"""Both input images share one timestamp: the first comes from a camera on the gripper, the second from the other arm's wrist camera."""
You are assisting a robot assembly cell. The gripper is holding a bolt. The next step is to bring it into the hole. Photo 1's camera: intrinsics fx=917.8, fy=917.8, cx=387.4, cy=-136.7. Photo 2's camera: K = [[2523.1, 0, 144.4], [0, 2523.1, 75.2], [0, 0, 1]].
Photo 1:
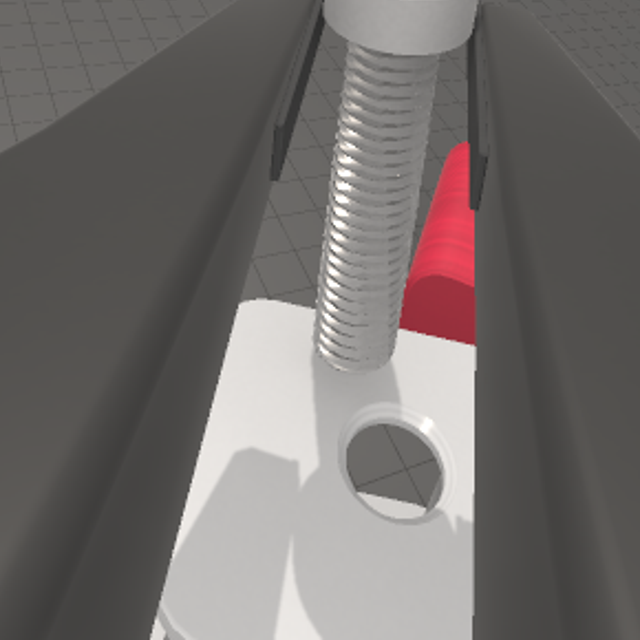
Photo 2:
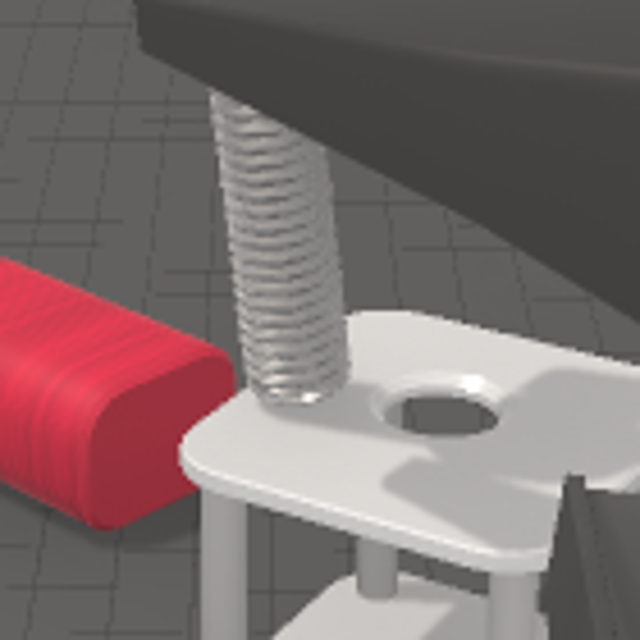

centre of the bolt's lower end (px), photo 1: (354, 341)
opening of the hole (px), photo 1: (398, 459)
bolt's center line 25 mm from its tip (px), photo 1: (374, 193)
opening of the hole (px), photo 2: (441, 403)
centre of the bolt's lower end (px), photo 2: (298, 377)
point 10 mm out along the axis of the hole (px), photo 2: (443, 320)
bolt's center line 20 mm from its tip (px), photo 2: (280, 219)
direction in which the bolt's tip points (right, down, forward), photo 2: [0.13, 0.90, 0.42]
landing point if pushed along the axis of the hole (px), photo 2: (298, 399)
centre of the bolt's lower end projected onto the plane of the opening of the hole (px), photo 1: (349, 354)

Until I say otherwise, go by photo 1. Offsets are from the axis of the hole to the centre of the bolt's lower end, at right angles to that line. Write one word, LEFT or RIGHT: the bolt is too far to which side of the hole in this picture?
LEFT

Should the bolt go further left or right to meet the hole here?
right

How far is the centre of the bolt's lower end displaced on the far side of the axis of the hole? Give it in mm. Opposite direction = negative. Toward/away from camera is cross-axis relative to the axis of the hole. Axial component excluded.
11.5

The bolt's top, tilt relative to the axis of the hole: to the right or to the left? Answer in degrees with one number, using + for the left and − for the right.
8.7

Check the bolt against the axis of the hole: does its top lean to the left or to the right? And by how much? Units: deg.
left, 8.7°
